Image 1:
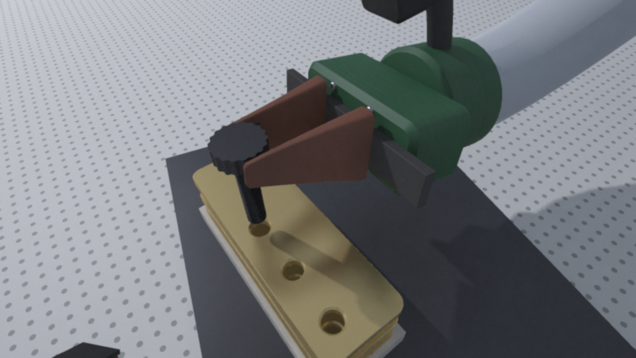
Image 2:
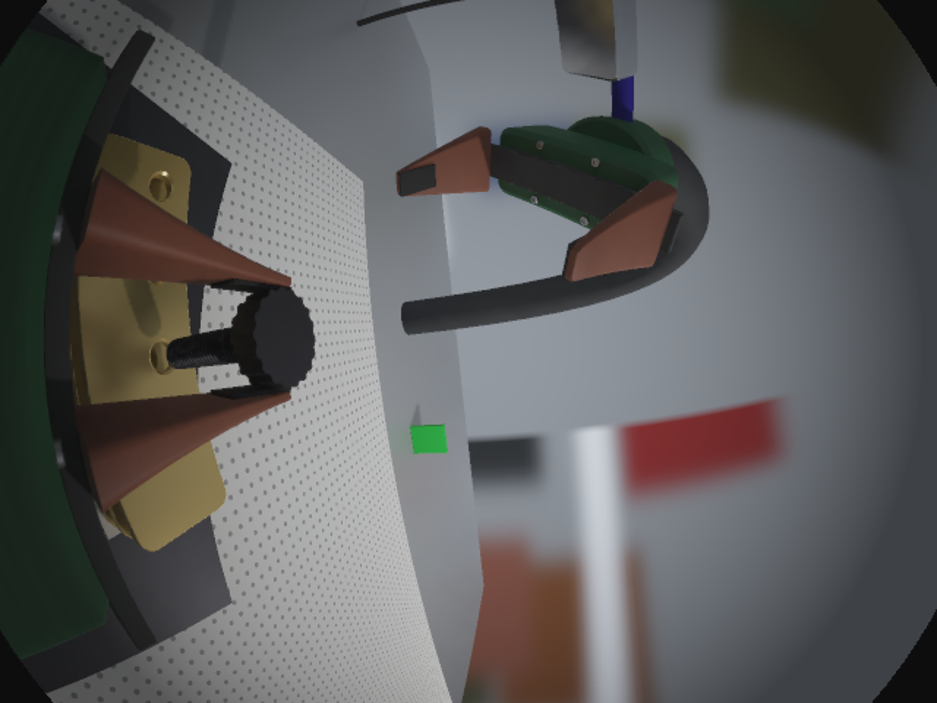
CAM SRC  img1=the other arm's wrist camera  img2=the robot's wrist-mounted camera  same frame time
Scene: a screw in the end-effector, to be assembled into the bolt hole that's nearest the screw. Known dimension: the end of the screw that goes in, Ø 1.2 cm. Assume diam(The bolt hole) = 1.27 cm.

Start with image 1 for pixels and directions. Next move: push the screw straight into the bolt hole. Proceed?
Yes. It's lined up and straight, so slide it straight in.

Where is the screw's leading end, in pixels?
(257, 216)

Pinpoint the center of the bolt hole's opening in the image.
(260, 227)

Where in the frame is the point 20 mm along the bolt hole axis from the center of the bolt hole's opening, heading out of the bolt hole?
(255, 208)

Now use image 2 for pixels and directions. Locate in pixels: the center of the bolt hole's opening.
(163, 356)

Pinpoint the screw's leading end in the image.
(177, 354)

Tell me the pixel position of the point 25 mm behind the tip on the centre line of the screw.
(212, 348)

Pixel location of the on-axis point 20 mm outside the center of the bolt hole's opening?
(187, 352)

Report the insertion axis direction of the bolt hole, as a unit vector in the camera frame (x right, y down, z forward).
[-0.98, 0.09, 0.17]

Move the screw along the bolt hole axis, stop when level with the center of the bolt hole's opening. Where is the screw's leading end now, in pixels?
(164, 356)

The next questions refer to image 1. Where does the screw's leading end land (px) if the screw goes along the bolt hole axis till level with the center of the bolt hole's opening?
(259, 227)
